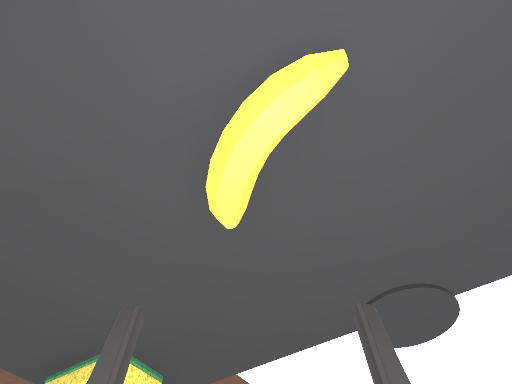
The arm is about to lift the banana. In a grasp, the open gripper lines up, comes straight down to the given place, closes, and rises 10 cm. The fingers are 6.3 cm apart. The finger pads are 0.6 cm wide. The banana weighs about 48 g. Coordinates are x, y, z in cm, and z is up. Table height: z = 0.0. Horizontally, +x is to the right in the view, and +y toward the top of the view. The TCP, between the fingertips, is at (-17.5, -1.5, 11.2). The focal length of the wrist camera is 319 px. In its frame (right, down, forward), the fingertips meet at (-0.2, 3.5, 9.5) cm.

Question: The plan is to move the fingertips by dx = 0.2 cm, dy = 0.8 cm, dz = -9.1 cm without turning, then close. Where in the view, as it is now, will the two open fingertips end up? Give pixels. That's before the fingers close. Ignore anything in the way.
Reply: (192, 148) and (313, 149)

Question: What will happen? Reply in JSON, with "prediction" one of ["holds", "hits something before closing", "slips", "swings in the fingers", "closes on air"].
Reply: {"prediction": "slips"}

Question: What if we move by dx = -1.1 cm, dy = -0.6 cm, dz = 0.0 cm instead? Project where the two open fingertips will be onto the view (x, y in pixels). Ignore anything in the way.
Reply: (109, 324) and (315, 321)

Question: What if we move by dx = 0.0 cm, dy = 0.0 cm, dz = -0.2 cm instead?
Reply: (143, 306) and (352, 304)

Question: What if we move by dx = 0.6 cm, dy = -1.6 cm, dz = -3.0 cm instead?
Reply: (185, 271) and (341, 270)

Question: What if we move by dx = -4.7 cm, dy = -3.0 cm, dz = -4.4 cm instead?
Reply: (79, 271) and (216, 270)
